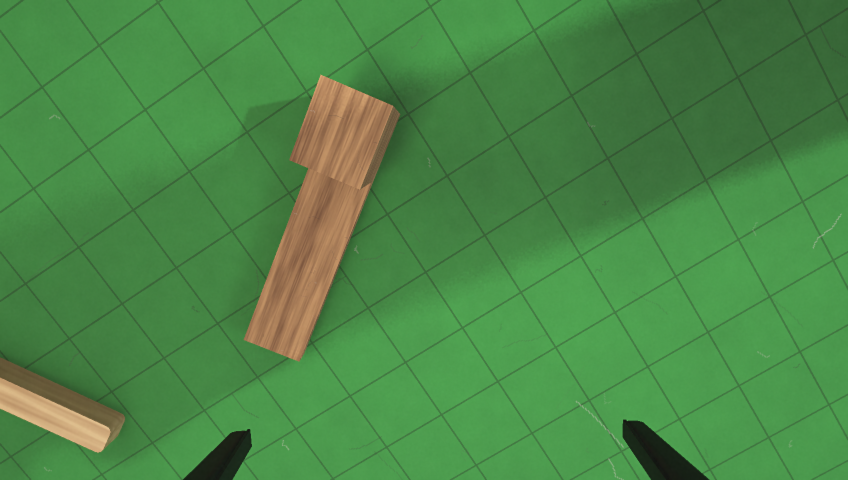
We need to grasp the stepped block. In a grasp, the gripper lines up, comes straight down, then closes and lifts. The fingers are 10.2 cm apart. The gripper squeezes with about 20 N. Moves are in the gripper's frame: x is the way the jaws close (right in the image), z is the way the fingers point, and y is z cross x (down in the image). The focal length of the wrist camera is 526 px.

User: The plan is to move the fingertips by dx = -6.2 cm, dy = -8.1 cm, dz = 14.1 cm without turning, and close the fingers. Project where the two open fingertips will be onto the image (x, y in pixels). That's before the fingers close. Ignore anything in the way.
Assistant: (208, 146) and (406, 140)

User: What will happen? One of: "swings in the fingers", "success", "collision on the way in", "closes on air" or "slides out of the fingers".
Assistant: success

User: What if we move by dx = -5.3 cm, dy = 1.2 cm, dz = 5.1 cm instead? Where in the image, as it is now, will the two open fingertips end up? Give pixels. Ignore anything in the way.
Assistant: (159, 395) and (430, 388)

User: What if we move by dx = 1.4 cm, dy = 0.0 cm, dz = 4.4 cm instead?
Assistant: (330, 369) and (616, 361)
